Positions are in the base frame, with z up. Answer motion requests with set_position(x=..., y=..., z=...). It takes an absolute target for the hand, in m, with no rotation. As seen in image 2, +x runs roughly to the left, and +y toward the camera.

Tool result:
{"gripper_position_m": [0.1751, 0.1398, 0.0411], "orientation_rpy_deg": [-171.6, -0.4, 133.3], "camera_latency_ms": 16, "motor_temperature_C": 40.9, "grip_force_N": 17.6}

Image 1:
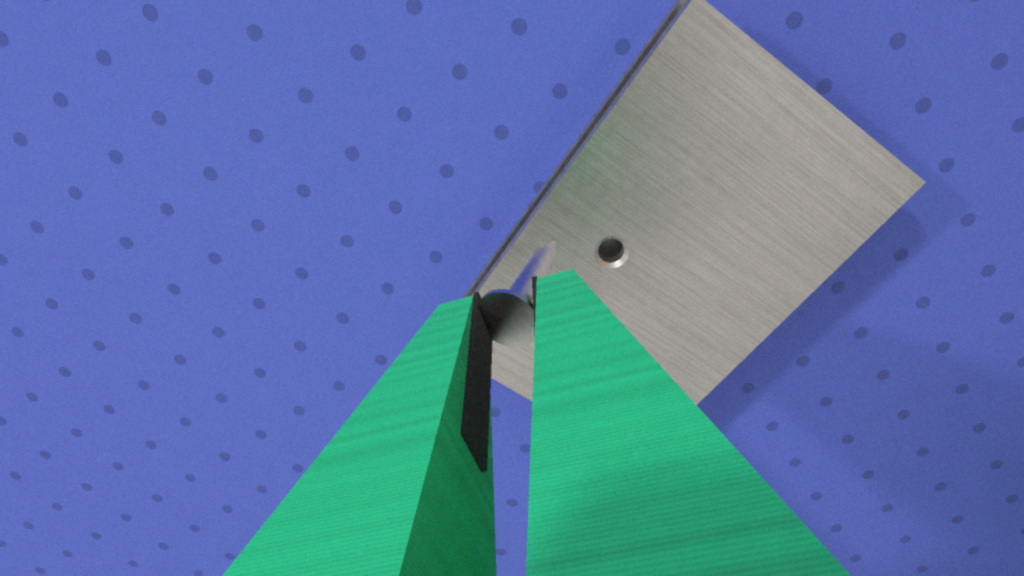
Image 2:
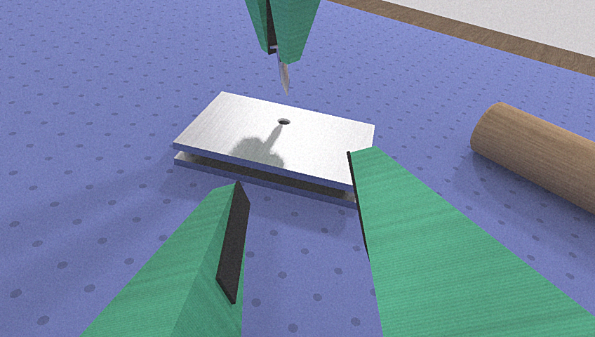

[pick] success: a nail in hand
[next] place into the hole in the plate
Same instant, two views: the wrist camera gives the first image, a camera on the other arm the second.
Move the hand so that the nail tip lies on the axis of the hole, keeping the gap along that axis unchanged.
set_position(x=0.1745, y=0.1538, z=0.0411)
